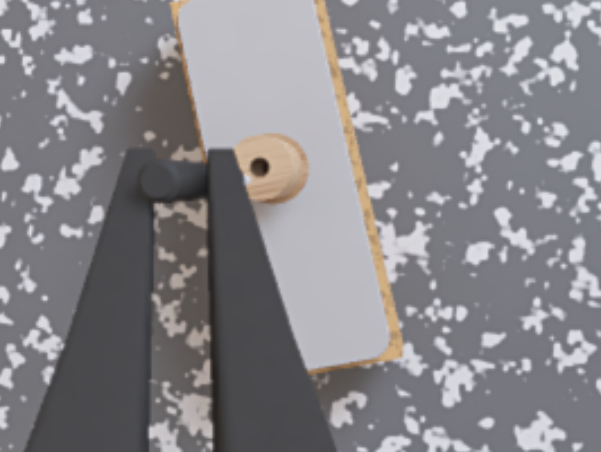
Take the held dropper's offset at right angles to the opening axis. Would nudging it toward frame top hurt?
No
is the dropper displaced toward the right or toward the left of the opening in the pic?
toward the right
